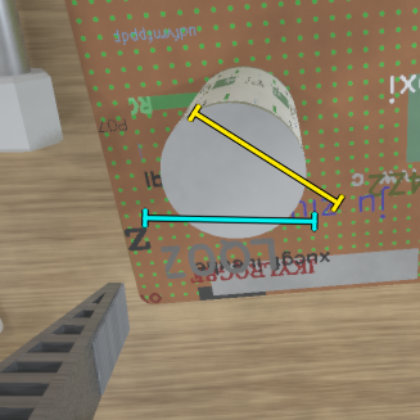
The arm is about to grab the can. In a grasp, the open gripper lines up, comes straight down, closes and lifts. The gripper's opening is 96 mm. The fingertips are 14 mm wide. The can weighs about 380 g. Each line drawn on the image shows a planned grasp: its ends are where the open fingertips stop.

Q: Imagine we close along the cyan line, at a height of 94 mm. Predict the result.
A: It slips out as the fingers close.
